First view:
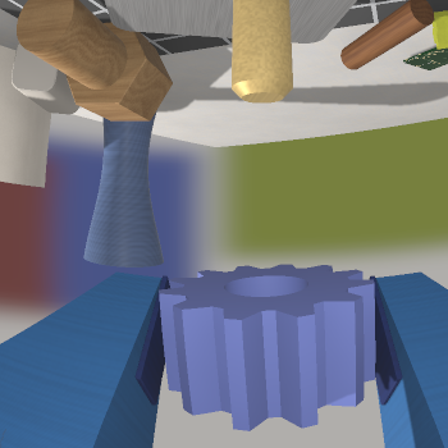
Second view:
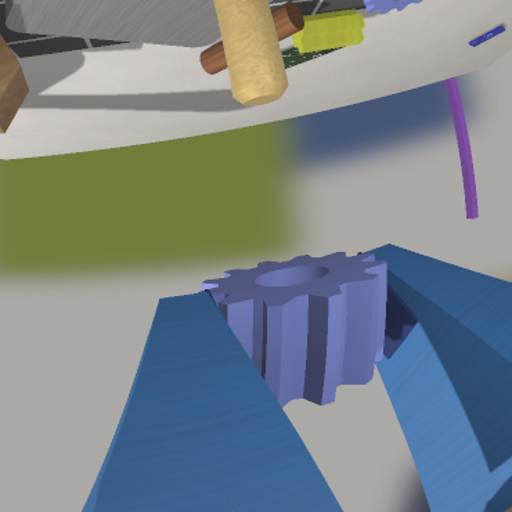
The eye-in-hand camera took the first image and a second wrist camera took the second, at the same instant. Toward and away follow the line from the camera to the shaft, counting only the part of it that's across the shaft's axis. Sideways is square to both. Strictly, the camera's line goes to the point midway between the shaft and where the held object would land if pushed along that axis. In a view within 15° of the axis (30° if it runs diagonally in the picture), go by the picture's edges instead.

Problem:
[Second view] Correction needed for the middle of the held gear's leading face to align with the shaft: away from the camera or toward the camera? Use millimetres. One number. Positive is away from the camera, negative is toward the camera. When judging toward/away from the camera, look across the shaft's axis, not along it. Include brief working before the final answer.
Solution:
The second view: leading end at (292, 275), shaft at (262, 100)
The first view: leading end at (266, 285), shaft at (262, 98)
Let g be the gap along the axis, d the offset away from the second view's camera, and s the offset to the right in the second view
s ≈ 2.4 mm
In the second view it looks 34.1 mm out along the axis: 0.98 g + 0.21 d = 34.1
In the first view it looks 0.1 mm across the axis (right is positive): 0.57 d + 0.82 s = 0.1
Solving: g = 35.5 mm, d = -3.3 mm
=> 3.3
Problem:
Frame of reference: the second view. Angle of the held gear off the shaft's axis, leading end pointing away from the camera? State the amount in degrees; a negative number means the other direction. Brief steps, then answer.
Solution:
If it were straight, the held gear would be seen about 101° from end-on
It's seen about 104° from end-on
Its back end leans 104 - 101 = 3° away from the camera, so its leading end points toward the camera
=> -3
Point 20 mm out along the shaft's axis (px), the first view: (264, 200)
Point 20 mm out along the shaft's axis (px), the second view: (275, 197)
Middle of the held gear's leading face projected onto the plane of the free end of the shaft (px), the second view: (272, 94)
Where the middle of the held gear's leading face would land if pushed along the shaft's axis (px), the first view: (263, 92)
